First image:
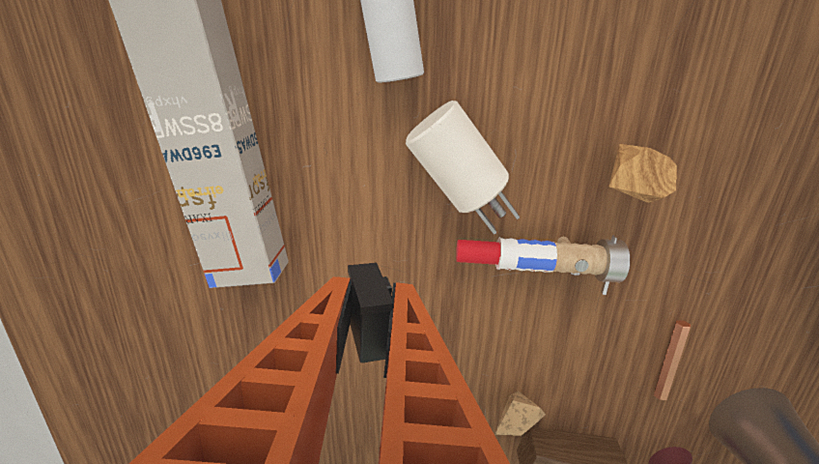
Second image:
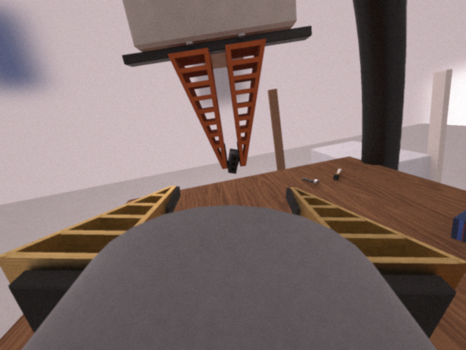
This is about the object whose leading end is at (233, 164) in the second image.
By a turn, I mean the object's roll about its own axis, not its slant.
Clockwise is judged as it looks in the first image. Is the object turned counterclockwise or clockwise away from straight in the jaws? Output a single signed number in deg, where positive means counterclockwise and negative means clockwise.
17.8
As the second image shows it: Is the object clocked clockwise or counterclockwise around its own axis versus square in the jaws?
Clockwise
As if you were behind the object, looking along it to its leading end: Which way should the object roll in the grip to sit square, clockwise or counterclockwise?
Clockwise
